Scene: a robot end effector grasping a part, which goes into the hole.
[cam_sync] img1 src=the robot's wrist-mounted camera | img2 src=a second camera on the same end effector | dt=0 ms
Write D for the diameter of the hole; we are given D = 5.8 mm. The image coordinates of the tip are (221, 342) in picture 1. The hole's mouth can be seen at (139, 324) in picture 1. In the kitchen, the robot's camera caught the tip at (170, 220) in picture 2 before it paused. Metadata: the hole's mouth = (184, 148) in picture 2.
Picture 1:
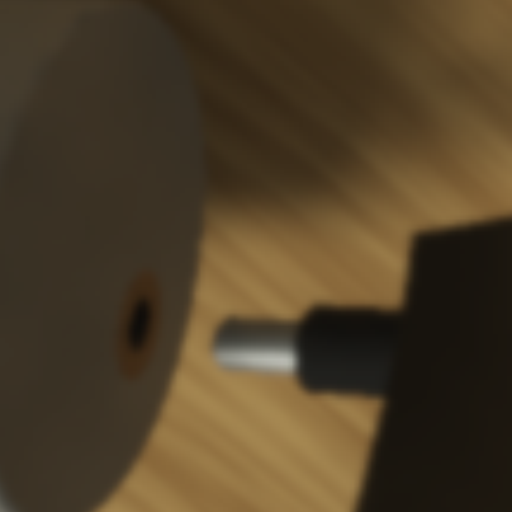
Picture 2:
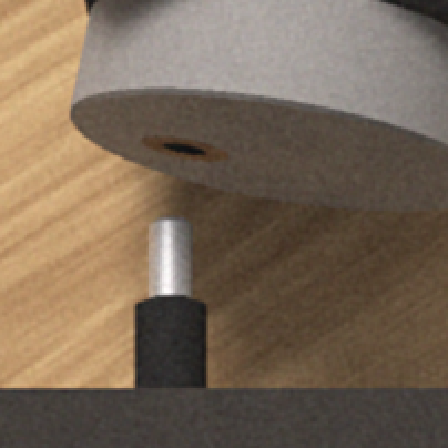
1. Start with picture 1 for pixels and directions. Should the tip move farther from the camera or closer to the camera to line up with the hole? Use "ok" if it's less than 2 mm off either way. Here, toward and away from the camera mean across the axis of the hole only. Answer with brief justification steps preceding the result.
Picture 1: tip at (221, 342), hole at (139, 324)
Picture 2: tip at (170, 220), hole at (184, 148)
Let g be the gap along the axis, d the offset away from picture 1's camera, and s the offset downward in picture 1
s ≈ 0.9 mm
In picture 1 it looks 8.6 mm out along the axis: 0.93 g + 0.38 d = 8.6
In picture 2 it looks 0.0 mm across the axis (right is positive): -0.66 d - 0.75 s = 0.0
Solving: g = 9.7 mm, d = -1.0 mm
=> ok
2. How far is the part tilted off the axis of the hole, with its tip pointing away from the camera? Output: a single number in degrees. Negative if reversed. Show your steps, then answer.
If it were straight, the part would be seen about 71° from end-on
It's seen about 58° from end-on
Its tail end leans 71 - 58 = 13° closer to the camera, so its tip points farther from the camera
=> +13
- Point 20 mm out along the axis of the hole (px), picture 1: (321, 344)
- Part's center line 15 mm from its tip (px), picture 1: (350, 350)
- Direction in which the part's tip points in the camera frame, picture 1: [-0.92, 0.05, 0.39]
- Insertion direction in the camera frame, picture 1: [-0.98, -0.05, 0.19]
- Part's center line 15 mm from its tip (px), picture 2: (170, 338)
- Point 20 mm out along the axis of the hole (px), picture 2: (155, 303)
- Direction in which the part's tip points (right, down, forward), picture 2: [0.00, -0.95, 0.32]
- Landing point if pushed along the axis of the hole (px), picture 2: (184, 146)
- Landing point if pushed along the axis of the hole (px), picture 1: (134, 332)
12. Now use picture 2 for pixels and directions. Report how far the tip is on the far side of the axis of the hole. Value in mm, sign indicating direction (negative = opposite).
-1.3
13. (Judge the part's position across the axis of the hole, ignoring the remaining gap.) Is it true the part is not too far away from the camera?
Yes
